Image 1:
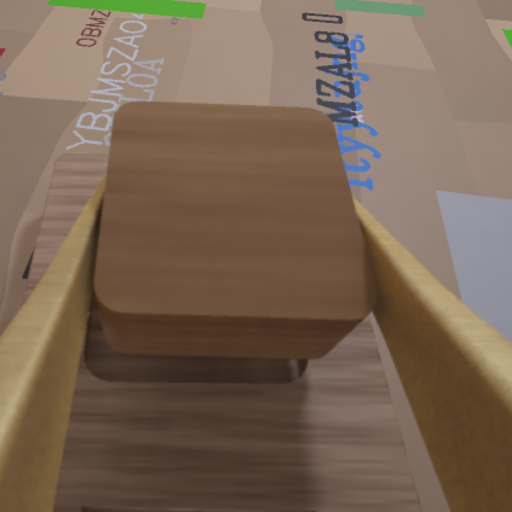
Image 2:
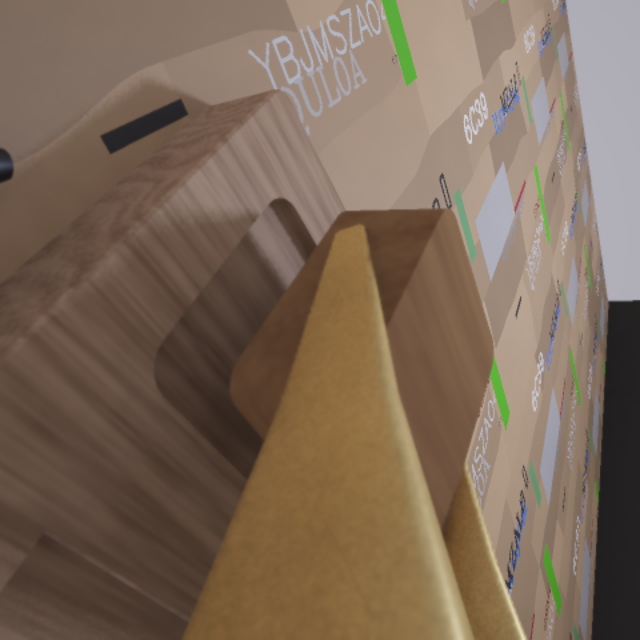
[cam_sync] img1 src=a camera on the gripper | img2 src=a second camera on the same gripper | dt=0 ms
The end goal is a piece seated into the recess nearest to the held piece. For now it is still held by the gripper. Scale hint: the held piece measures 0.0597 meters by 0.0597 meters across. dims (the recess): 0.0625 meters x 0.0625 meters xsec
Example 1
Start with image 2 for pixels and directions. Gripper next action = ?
Tilt the piece's back end 5 deg up in the image, pivoting on its leading end. Move the piece 3 mm up in the image and 5 mm toward the camera. Then slide it straight in.
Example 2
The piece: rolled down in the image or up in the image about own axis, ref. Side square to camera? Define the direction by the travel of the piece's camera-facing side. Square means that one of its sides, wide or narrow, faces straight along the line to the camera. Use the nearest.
Up
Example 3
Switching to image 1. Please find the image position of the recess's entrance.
(193, 277)
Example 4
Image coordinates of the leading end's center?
(215, 249)
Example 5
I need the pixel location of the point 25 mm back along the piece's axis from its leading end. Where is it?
(226, 203)
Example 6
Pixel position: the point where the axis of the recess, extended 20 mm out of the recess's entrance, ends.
(196, 243)
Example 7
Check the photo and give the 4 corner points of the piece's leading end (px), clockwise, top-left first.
(119, 163), (302, 170), (338, 360), (101, 353)
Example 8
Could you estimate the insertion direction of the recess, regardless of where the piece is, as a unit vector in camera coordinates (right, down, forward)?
[0.01, 0.66, 0.75]
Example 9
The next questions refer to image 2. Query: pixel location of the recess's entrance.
(284, 347)
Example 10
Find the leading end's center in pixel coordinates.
(341, 359)
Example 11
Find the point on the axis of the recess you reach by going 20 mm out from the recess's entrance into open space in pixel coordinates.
(347, 348)
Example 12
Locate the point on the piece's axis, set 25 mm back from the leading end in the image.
(427, 370)
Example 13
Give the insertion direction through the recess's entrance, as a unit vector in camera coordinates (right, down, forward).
[-0.89, 0.07, 0.44]
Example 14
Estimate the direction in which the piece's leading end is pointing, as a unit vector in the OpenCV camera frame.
[-0.89, -0.01, 0.46]
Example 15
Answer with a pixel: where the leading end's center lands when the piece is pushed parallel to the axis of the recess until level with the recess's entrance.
(295, 357)
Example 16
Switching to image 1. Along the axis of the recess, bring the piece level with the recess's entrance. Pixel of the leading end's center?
(212, 274)
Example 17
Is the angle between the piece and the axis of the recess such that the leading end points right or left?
Left
